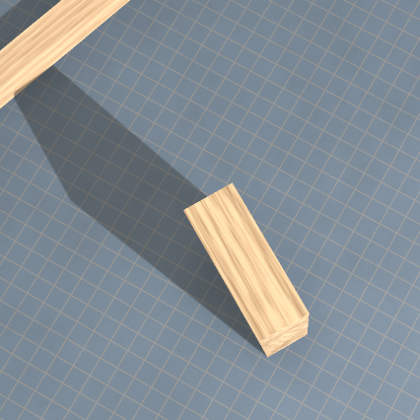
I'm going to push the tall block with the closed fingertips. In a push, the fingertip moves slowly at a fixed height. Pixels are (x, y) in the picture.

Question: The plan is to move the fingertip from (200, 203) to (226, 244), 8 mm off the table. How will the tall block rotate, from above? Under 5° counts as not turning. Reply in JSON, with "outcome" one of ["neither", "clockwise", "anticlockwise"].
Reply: {"outcome": "neither"}
